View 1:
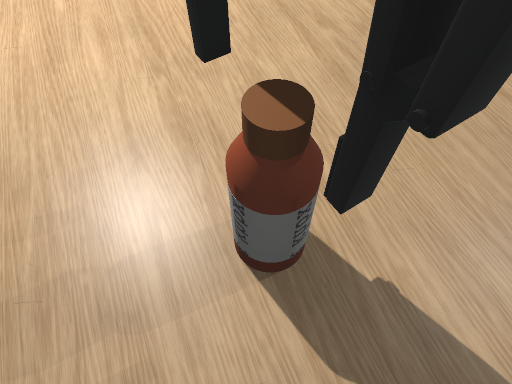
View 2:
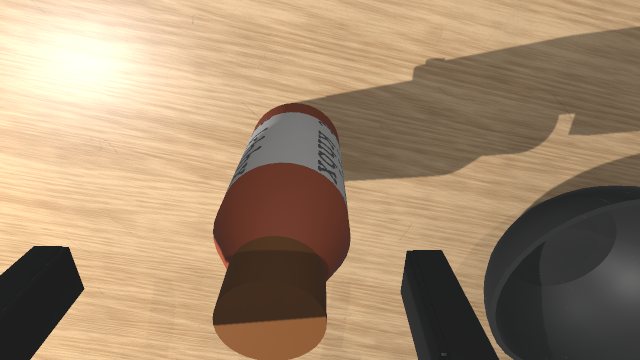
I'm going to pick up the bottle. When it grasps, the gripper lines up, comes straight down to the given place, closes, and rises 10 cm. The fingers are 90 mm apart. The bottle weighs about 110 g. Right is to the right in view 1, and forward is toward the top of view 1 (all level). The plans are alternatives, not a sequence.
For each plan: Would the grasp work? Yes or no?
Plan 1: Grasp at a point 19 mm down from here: Yes
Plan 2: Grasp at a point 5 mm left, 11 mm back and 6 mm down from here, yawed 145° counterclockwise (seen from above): Yes
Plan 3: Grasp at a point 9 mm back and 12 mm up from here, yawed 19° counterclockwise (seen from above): Yes
